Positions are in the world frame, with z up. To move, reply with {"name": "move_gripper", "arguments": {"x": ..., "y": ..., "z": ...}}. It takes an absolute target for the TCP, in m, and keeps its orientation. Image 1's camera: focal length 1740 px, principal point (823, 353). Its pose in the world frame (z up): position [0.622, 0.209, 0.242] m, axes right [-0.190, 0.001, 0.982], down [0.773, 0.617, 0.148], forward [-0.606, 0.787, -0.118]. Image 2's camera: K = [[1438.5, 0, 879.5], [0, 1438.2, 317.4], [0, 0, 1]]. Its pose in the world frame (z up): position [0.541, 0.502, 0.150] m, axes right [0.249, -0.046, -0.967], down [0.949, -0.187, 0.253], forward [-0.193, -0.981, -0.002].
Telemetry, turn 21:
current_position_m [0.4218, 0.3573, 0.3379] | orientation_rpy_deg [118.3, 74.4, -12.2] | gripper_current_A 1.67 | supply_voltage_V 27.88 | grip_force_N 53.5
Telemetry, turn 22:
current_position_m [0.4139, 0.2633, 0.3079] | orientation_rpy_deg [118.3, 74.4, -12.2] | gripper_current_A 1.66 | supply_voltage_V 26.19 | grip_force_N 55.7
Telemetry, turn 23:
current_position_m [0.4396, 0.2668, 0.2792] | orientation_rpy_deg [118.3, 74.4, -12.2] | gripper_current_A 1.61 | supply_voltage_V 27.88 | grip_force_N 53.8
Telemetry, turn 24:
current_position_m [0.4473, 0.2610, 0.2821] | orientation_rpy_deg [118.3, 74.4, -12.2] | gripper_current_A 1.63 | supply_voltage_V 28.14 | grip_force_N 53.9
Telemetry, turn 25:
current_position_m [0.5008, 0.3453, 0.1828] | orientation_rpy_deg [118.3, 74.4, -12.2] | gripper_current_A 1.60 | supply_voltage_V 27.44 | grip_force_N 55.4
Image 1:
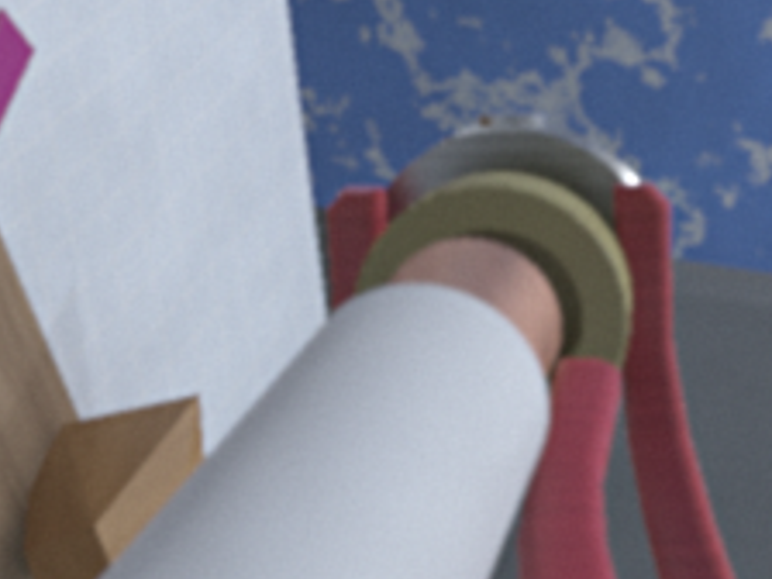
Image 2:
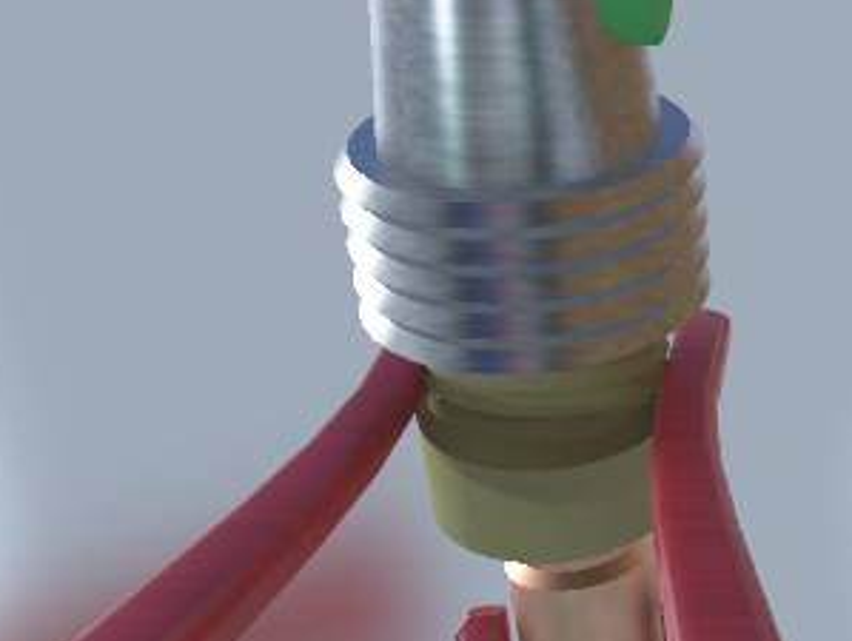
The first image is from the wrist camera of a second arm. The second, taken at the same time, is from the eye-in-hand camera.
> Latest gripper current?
1.60 A

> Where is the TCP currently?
[0.5008, 0.3453, 0.1828]

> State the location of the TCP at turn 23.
[0.4396, 0.2668, 0.2792]
